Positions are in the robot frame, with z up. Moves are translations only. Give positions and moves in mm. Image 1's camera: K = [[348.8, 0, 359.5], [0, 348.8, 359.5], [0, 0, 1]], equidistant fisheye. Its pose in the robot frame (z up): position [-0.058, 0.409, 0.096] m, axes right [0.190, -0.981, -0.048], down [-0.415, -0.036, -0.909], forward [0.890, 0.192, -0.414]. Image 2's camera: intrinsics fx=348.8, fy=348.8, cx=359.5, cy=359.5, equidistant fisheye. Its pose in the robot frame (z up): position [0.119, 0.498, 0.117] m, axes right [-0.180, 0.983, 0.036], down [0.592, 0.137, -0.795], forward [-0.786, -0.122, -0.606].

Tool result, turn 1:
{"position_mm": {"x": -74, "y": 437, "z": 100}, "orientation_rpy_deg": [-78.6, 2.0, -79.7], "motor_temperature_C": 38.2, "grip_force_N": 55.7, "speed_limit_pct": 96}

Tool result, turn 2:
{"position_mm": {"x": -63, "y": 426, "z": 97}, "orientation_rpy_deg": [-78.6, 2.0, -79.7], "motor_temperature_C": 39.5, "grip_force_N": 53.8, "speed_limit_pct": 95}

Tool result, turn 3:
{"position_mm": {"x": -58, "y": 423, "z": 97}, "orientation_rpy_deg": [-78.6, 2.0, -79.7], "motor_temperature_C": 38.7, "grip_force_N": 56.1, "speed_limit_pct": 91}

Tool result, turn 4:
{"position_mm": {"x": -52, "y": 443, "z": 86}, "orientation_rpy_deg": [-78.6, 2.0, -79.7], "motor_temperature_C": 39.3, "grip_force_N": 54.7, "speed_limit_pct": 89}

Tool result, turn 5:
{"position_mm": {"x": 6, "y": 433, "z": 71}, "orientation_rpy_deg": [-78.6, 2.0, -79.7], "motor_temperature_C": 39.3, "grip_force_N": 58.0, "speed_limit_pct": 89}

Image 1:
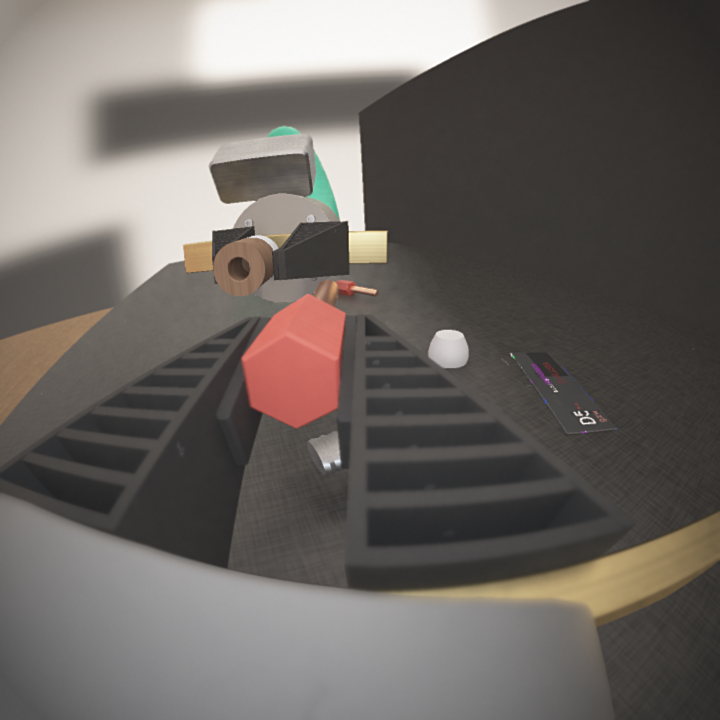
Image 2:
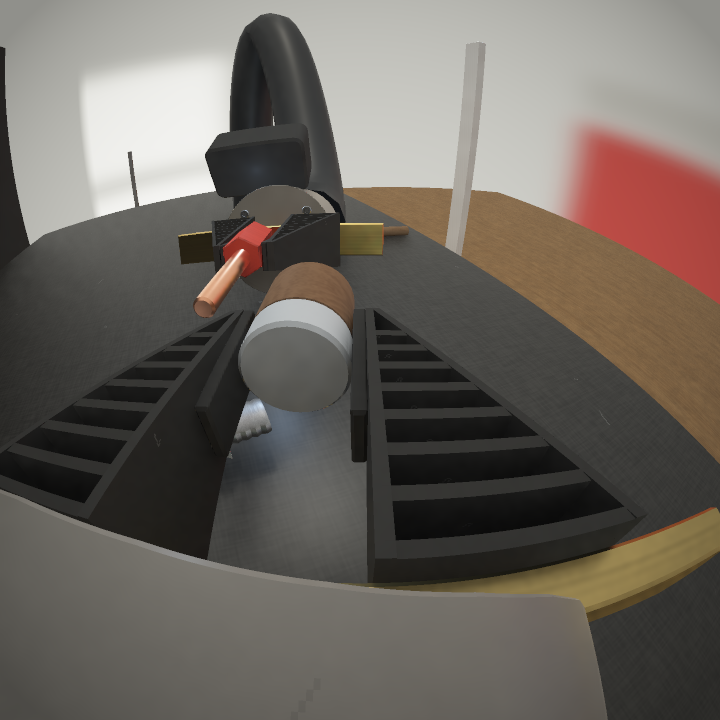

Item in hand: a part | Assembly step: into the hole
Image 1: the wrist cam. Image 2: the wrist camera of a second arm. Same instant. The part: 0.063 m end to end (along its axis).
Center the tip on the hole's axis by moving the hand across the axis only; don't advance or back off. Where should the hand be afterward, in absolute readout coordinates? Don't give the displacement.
{"x": 0, "y": 465, "z": 79}
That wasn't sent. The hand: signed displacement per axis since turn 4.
{"x": 58, "y": -10, "z": -15}
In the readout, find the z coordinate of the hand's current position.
71 mm
